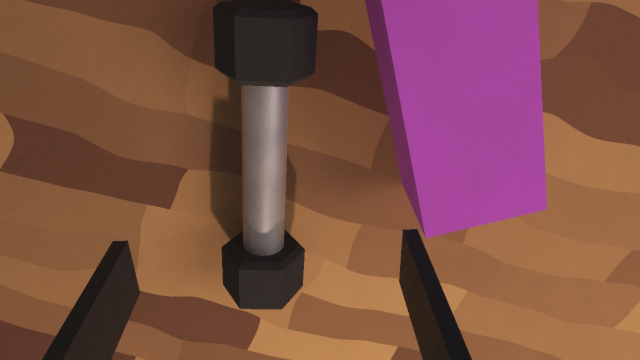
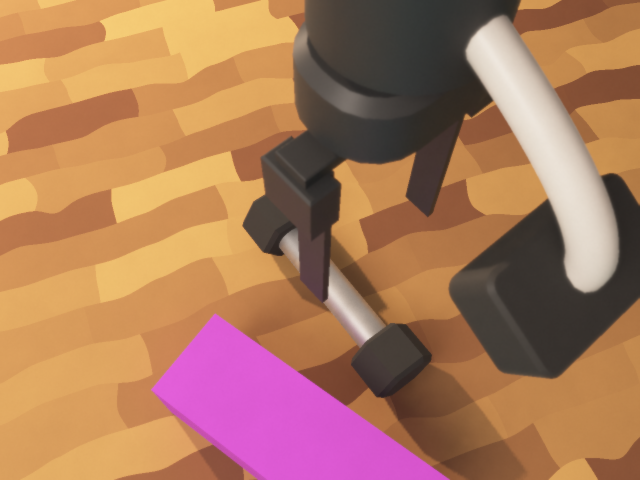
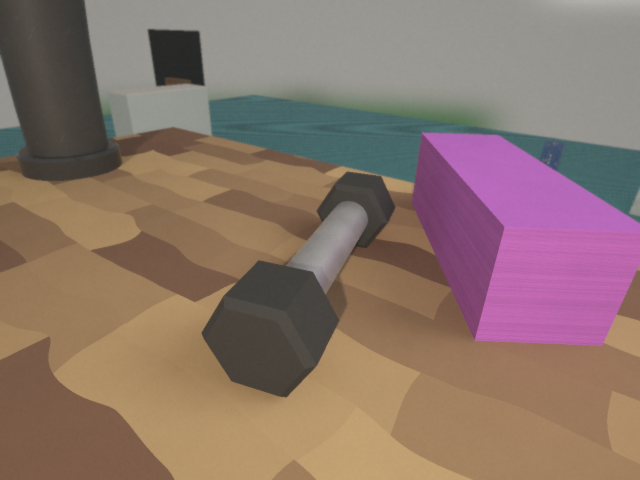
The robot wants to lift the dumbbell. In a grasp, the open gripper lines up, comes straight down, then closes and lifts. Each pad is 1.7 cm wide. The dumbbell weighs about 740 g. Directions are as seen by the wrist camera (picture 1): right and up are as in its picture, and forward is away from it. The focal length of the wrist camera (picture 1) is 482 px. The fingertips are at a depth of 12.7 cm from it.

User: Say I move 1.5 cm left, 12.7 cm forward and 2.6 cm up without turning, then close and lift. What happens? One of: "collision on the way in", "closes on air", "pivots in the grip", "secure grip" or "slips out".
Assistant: slips out

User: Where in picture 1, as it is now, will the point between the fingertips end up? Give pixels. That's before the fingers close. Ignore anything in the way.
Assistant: [266, 170]

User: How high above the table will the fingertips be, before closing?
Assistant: 2.9 cm
